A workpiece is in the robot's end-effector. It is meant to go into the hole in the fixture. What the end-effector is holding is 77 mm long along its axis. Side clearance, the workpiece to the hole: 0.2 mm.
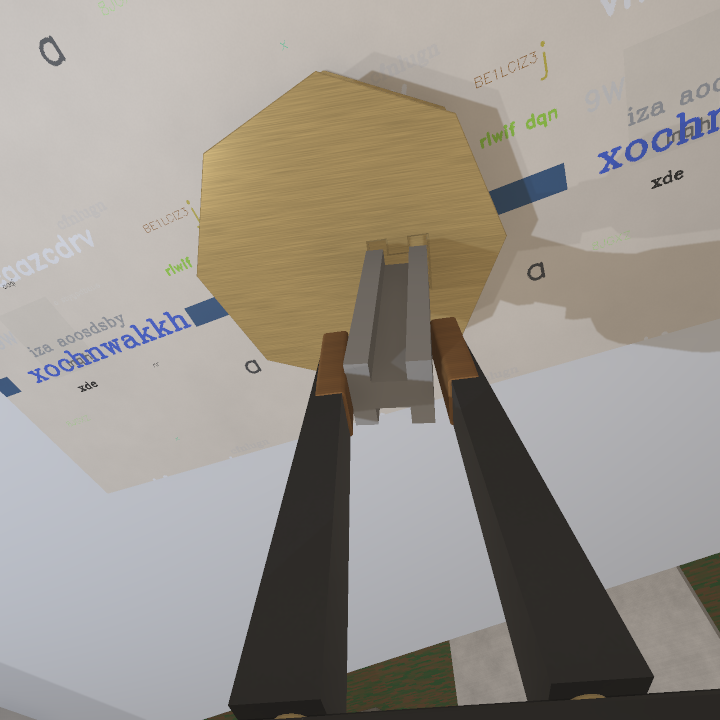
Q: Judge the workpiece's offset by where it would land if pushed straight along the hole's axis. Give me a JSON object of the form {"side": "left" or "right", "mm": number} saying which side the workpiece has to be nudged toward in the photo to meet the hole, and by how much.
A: {"side": "right", "mm": 1.1}
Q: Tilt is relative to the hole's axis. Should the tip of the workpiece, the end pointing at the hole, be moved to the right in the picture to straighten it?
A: No
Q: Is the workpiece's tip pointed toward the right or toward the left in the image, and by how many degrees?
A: Toward the right, 5°
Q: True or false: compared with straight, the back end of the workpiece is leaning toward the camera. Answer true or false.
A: false
